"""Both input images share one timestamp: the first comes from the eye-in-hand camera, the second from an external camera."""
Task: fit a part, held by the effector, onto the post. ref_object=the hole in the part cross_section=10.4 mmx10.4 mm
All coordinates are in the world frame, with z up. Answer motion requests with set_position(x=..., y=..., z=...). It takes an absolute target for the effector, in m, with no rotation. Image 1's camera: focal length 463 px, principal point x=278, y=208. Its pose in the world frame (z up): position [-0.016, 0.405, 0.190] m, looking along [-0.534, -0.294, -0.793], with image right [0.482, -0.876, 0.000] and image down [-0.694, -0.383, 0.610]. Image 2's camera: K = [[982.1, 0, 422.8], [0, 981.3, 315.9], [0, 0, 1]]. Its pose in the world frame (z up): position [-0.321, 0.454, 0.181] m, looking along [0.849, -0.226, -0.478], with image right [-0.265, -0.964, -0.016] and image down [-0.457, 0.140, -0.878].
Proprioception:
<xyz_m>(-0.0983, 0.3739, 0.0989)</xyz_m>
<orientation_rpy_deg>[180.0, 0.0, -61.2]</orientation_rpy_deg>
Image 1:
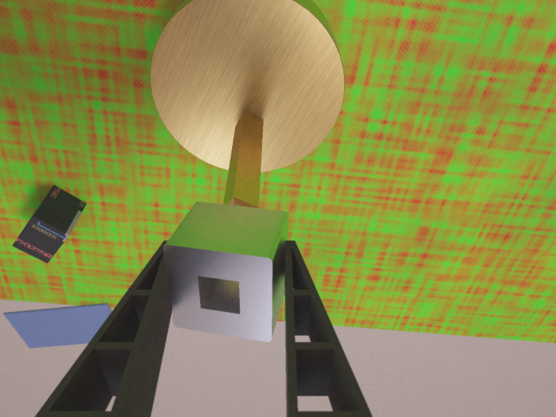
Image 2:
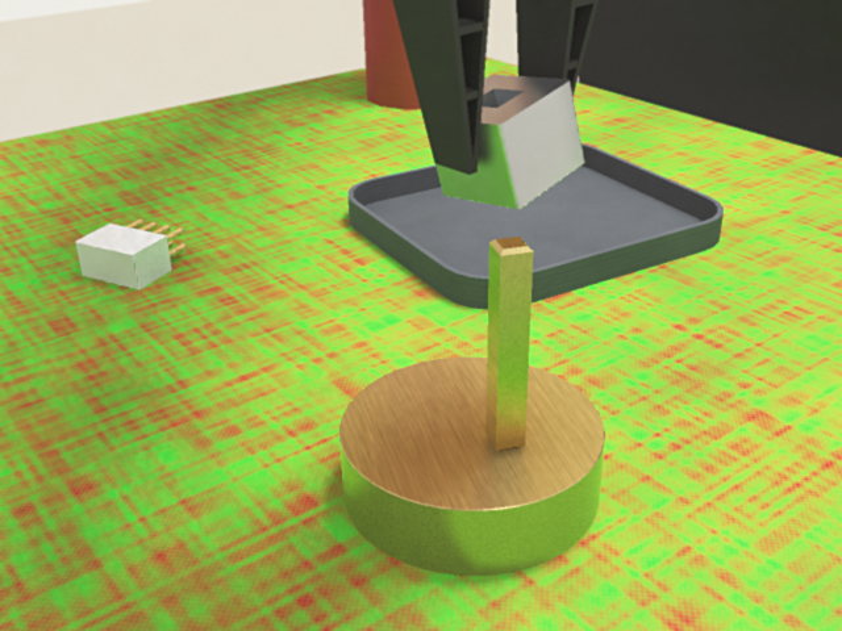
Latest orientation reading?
[180.0, 0.0, -61.2]
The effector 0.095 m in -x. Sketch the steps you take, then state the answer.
Now at (-0.0983, 0.3739, 0.0989)
Move by (-0.0950, 0.0000, 0.0000)
x: -0.0983 - 0.0950 = -0.1933
y: 0.3739 + 0.0000 = 0.3739
z: 0.0989 + 0.0000 = 0.0989
Answer: set_position(x=-0.1933, y=0.3739, z=0.0989)
